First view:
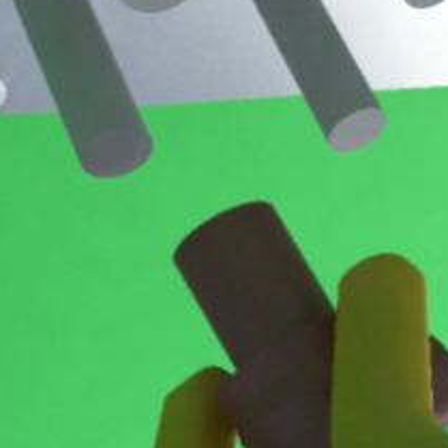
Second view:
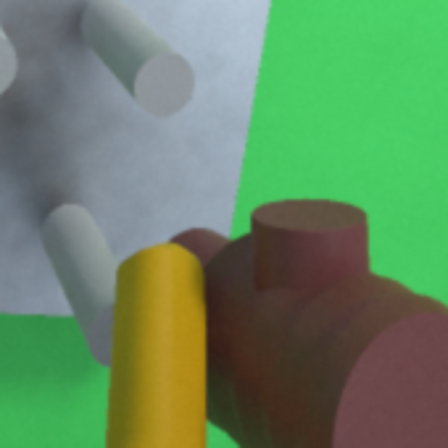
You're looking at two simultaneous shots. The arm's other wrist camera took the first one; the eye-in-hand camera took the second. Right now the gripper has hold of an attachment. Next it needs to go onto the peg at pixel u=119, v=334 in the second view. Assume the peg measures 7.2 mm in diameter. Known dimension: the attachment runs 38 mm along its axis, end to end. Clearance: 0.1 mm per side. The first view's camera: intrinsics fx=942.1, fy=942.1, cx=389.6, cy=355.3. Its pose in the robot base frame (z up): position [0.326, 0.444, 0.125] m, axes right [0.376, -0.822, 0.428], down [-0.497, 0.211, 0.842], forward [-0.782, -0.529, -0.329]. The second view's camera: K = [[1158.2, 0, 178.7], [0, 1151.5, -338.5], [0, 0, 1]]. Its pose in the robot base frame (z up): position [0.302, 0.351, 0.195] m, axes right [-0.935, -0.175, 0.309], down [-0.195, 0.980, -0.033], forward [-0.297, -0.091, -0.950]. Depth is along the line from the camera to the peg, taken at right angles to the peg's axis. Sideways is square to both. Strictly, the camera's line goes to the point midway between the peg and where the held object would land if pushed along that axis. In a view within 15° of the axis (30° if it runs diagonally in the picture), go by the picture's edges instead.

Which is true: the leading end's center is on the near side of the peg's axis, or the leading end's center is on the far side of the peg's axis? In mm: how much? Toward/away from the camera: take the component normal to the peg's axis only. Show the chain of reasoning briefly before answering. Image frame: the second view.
The second view: leading end at [192, 286], peg at [119, 334]
The first view: leading end at [223, 232], peg at [117, 153]
Let g be the gap along the axis, d the offset away from the second view's camera, and s the offset to the right in the second view
s ≈ 9.1 mm
In the second view it looks 0.1 mm out along the axis: 0.53 g + 0.85 d - 0.05 s = 0.1
In the first view it looks 10.8 mm out along the axis: 0.8 g + 0.17 d + 0.57 s = 10.8
Solving: g = 7.9 mm, d = -4.3 mm
=> Near side, 4.3 mm
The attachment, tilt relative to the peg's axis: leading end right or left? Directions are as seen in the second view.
Left
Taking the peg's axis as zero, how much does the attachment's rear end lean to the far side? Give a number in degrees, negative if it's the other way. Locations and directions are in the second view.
-3
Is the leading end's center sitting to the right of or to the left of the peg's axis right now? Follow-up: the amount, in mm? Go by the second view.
Right, 9.1 mm
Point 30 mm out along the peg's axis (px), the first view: [234, 424]
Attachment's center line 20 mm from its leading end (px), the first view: [321, 400]
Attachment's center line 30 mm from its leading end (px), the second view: [359, 390]
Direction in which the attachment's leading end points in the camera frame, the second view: [-0.46, 0.18, 0.87]
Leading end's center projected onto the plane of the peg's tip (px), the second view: [170, 253]
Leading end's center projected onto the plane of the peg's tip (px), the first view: [195, 172]
